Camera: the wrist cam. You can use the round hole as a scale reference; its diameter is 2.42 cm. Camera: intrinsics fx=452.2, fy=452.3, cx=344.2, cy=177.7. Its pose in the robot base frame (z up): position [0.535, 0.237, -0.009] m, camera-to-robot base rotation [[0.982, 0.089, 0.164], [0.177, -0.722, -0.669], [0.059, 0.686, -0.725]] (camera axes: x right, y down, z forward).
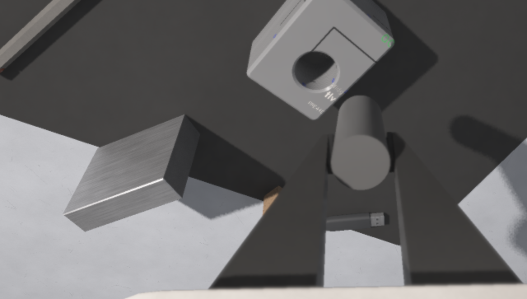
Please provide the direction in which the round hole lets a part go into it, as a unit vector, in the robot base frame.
[0.00, 0.00, -1.00]
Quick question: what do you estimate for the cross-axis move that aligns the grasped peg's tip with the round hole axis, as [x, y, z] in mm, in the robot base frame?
[-20.4, -4.5, 0.0]
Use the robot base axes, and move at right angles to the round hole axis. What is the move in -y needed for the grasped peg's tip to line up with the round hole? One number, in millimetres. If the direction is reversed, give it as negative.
5
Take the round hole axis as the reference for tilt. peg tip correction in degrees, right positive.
-4
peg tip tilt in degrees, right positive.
4
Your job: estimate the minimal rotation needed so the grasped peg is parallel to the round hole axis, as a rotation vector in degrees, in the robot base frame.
[19, 8, 0]
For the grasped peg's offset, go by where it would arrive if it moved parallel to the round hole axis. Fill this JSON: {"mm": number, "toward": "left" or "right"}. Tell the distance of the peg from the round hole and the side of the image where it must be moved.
{"mm": 21, "toward": "left"}
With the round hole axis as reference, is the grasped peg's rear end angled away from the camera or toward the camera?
Toward
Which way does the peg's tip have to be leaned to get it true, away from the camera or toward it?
Toward
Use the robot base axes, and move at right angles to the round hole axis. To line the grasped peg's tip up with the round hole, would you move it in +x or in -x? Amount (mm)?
-x, 20 mm
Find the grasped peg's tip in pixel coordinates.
(360, 116)
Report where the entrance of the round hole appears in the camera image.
(316, 72)
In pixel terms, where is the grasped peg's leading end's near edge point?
(359, 95)
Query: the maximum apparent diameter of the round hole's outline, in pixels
43 px
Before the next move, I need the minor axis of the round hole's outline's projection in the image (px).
38 px
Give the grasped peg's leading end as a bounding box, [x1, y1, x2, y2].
[338, 95, 381, 137]
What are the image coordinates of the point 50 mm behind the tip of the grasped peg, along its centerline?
(360, 151)
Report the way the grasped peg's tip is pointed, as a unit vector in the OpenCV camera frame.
[0.03, -0.39, 0.92]
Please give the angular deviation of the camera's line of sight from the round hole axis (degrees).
30°
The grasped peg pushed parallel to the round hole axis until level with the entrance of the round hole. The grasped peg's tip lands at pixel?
(353, 70)
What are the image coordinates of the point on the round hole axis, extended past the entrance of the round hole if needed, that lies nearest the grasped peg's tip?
(317, 119)
